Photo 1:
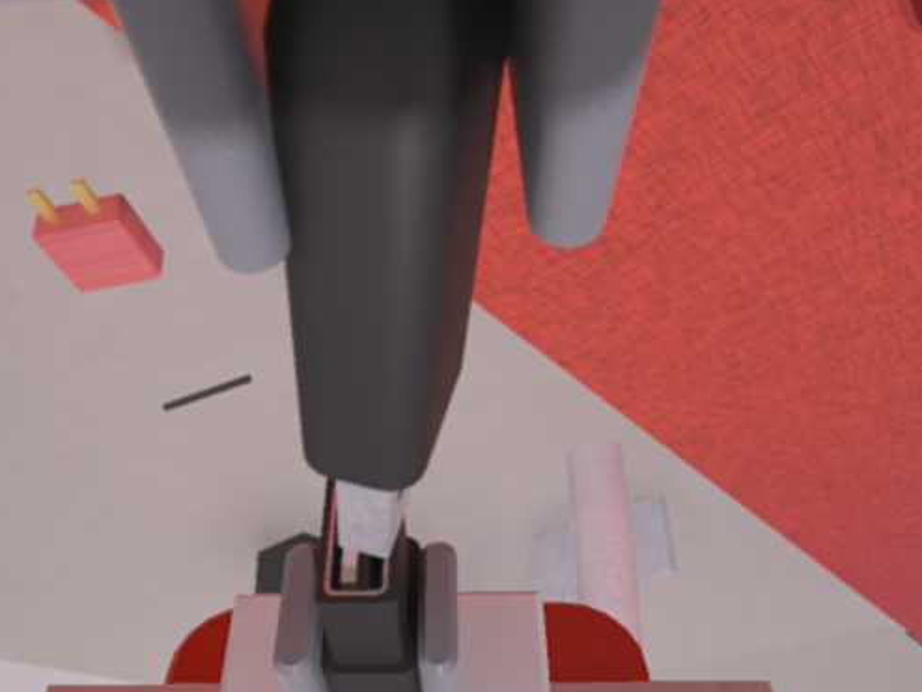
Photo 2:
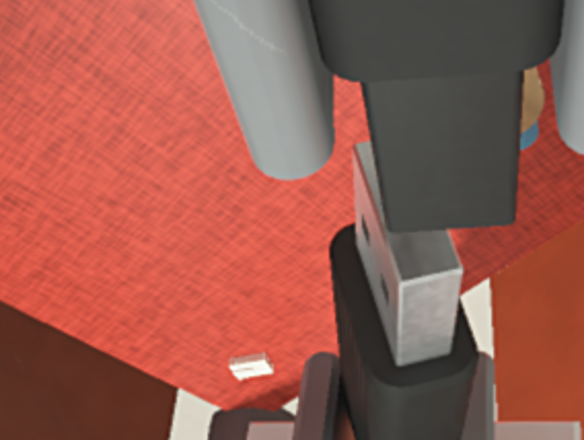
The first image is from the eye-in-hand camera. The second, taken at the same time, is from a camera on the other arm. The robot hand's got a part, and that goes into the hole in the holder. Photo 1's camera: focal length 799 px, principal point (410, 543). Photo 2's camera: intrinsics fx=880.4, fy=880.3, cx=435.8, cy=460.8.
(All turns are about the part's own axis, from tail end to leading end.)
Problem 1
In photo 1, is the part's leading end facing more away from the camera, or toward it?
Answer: away
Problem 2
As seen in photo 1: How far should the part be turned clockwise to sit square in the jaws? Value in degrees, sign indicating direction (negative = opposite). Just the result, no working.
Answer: -18.4
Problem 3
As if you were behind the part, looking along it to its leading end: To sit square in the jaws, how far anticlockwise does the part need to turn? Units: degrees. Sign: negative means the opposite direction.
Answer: 18.4
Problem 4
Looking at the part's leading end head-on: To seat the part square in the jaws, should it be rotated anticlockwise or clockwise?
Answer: clockwise
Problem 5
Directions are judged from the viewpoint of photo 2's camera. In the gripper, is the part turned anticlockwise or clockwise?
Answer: anticlockwise
